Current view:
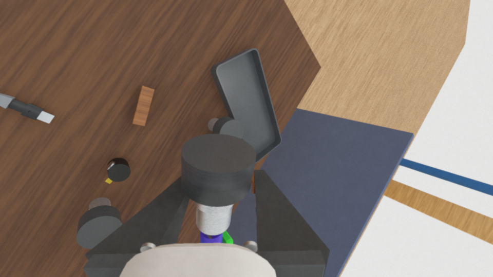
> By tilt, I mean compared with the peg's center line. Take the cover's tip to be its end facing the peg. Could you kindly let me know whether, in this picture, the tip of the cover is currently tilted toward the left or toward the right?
The tip is tilted toward the left.
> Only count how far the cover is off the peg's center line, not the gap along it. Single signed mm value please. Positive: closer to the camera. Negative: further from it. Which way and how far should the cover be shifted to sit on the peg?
-1
